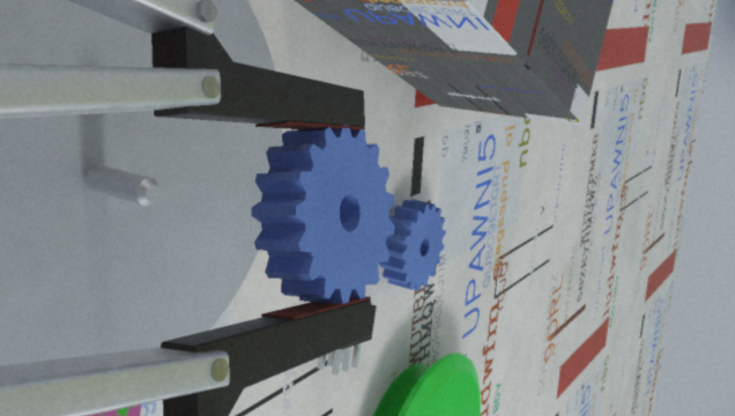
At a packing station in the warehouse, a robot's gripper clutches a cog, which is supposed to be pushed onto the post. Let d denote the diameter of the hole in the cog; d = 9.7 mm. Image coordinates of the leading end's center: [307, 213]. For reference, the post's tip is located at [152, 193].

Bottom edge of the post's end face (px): [149, 201]
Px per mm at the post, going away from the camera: 2.6
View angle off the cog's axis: 54°
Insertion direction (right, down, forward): [-0.80, -0.17, 0.58]
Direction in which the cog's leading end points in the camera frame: [-0.81, 0.04, 0.58]
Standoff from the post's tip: 43.7 mm
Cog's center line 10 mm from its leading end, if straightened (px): [338, 221]
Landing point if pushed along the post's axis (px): [190, 183]

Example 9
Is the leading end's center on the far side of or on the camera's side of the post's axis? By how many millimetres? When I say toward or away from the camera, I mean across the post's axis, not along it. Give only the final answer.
13.7 mm to the far side

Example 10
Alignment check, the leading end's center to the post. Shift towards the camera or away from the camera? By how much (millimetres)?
13.7 mm towards

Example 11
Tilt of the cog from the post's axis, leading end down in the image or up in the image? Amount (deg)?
12° down
